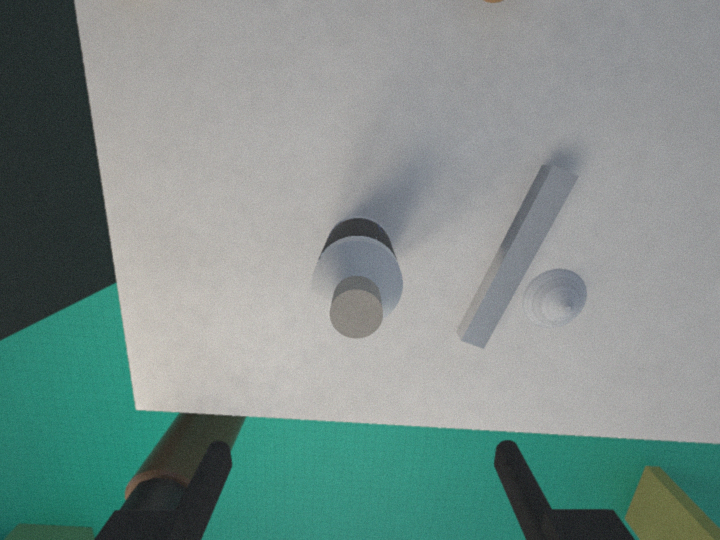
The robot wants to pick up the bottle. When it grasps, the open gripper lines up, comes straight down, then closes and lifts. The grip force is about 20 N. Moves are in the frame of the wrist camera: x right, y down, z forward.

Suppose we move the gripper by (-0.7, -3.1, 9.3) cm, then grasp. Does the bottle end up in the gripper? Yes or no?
No

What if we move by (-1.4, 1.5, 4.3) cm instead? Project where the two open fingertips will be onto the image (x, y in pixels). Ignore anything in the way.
(236, 438) and (428, 437)

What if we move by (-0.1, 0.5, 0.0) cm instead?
(229, 467) and (490, 467)
